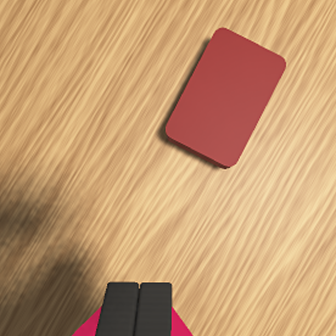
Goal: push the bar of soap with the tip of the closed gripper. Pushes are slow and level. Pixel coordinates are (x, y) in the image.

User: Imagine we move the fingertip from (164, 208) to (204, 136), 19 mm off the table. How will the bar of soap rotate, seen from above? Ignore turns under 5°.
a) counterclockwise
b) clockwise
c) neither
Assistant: c
